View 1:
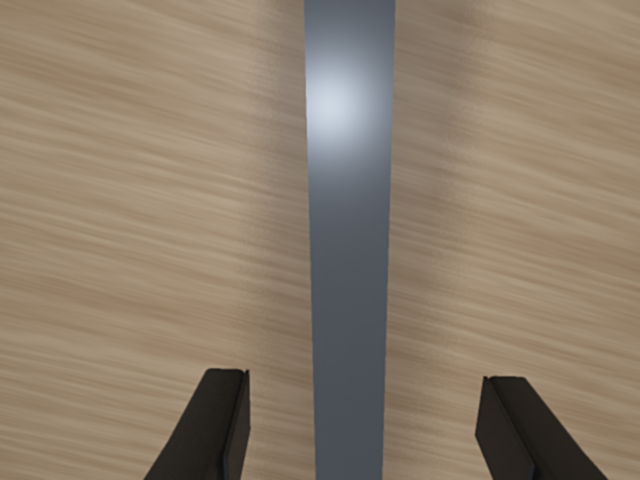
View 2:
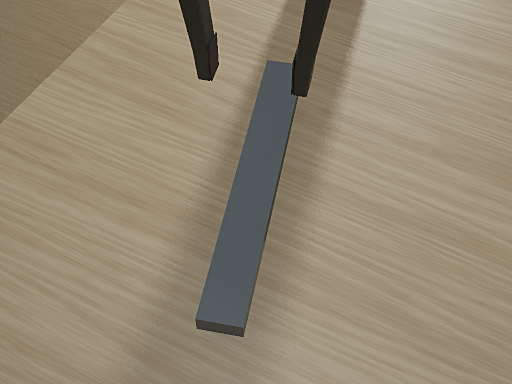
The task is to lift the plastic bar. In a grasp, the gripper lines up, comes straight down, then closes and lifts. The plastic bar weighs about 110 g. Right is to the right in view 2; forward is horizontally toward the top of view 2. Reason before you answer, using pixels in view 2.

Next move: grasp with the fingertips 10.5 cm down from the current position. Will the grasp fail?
Open fingertips: [222, 172] and [288, 184]
Their height above the table: 1.0 cm
Way in: clear.
The fingers overlap it by 0.4 cm from their tips.
Width at the pads: 3.3 cm
Once gripped, the pads press on it head-on.
Weight: about 110 g
Center of mass: [256, 180], 0.1 cm horizontally from the middle of where it's gripped
The pads can hold that.
Answer: No.
